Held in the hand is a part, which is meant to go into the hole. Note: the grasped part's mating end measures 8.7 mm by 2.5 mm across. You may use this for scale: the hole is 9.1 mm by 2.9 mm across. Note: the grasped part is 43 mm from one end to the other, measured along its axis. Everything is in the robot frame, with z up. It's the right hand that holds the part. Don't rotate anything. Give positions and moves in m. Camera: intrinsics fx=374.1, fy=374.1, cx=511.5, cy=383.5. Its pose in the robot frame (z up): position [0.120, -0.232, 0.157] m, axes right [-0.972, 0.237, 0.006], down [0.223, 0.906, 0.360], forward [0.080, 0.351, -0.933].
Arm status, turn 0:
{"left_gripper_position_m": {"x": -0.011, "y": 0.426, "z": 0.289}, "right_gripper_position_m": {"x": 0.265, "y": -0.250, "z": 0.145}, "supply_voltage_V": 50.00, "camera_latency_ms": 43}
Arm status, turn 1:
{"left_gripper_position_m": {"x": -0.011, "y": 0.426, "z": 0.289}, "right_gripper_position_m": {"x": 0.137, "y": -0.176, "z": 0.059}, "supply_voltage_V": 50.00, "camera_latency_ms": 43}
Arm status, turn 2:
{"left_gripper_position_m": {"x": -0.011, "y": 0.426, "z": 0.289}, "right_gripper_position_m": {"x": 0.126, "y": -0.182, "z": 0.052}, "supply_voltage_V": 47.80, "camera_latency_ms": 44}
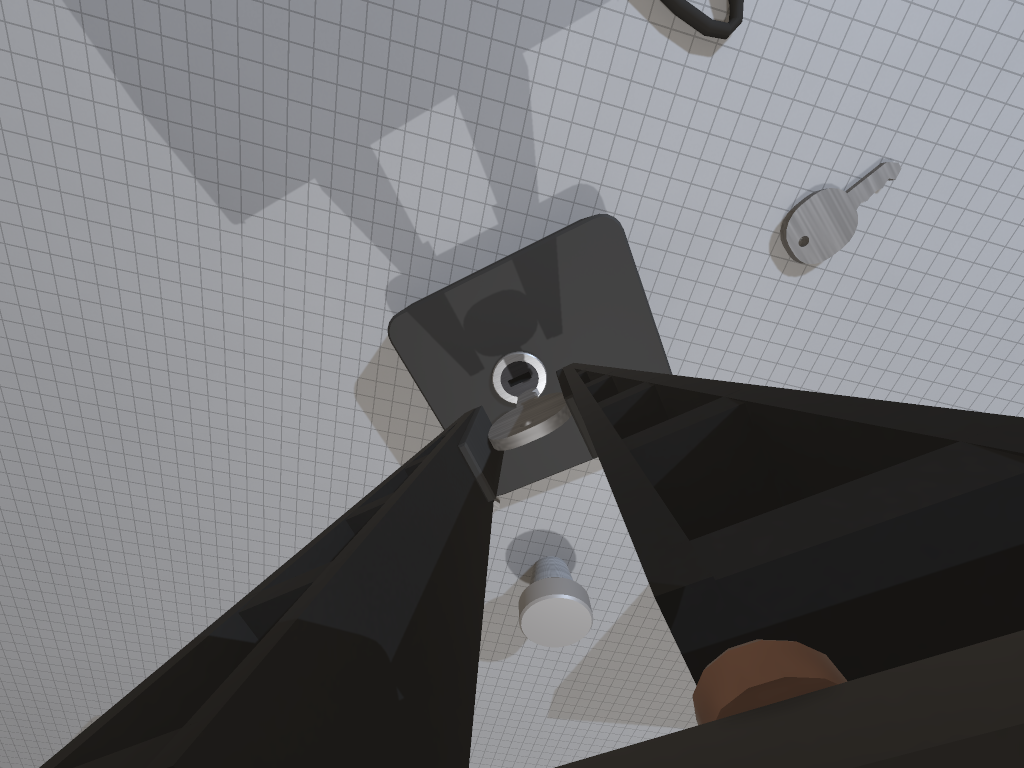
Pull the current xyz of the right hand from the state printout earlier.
{"x": 0.126, "y": -0.182, "z": 0.052}
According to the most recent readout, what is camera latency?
44 ms
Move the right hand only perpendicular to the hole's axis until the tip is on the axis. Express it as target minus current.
{"x": 0.003, "y": -0.004, "z": 0.000}
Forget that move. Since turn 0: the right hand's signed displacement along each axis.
{"x": -0.139, "y": 0.068, "z": -0.093}
